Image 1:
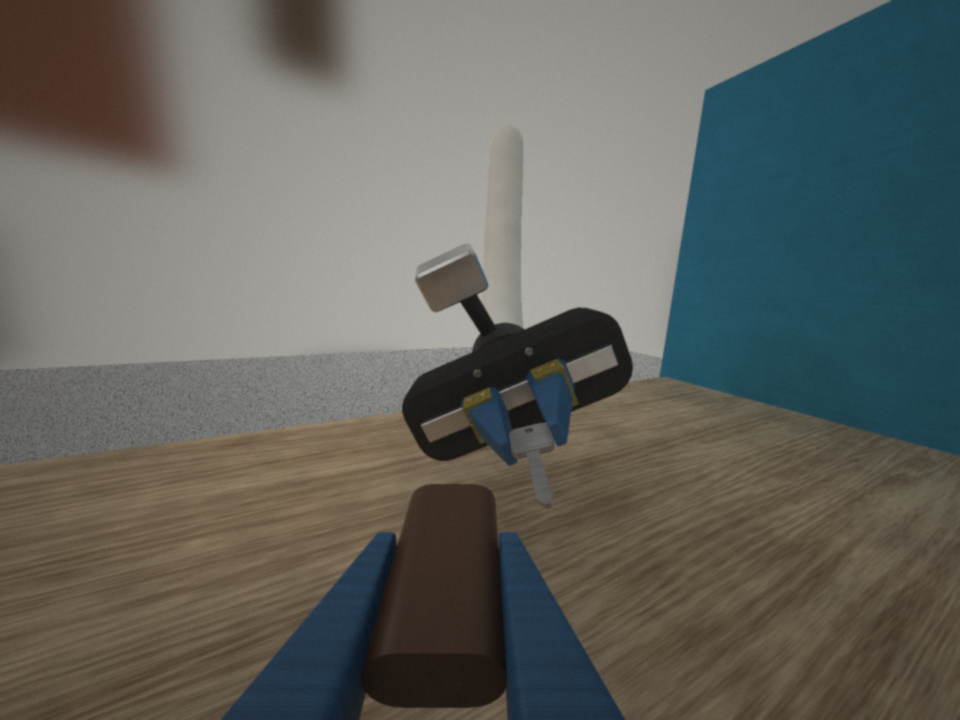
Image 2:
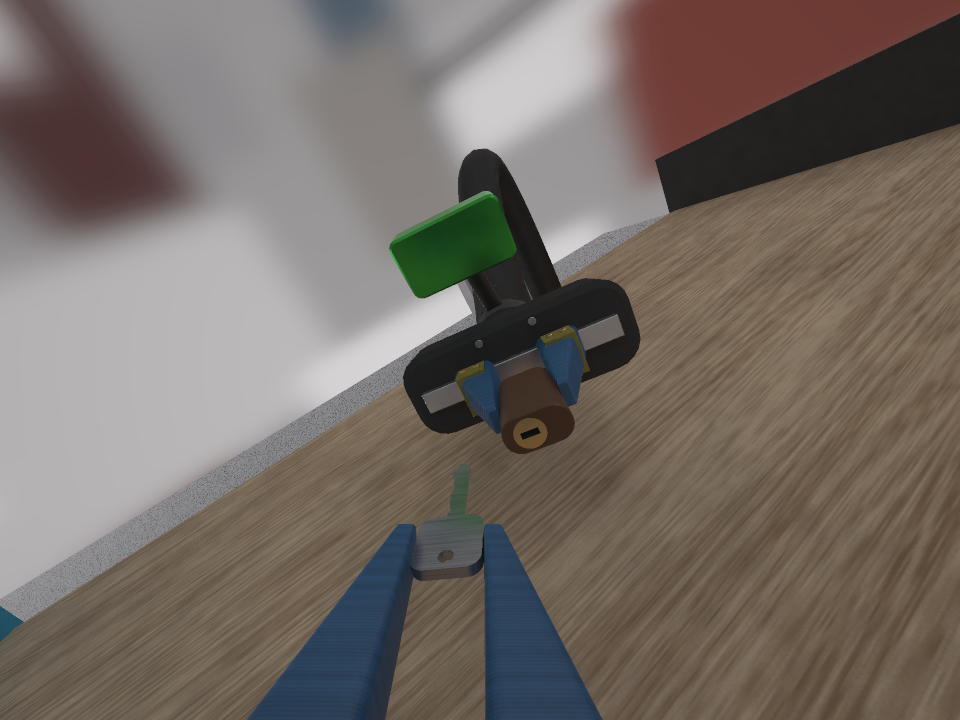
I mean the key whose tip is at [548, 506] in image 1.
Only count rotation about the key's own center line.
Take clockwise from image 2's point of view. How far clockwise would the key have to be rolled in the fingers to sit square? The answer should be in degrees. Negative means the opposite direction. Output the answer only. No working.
+9
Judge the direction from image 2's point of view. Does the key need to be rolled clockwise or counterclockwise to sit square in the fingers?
clockwise
